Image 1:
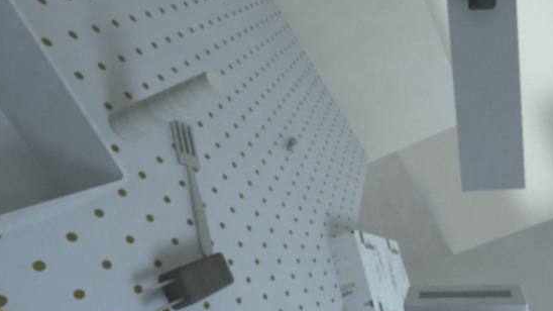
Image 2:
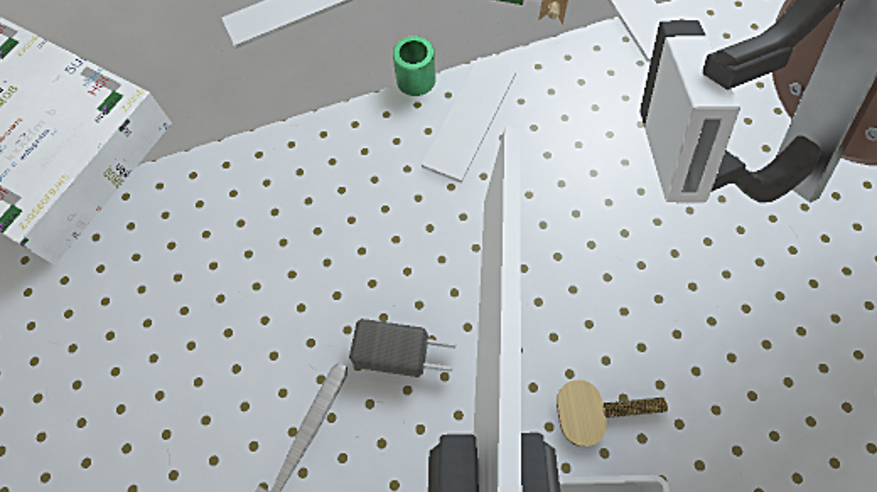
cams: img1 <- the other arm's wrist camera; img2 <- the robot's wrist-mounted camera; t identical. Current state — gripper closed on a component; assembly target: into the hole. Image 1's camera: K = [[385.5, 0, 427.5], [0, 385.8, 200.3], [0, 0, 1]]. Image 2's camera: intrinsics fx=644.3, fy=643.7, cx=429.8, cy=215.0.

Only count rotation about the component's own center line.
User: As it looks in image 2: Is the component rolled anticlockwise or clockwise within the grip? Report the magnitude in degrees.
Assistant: clockwise, 12°
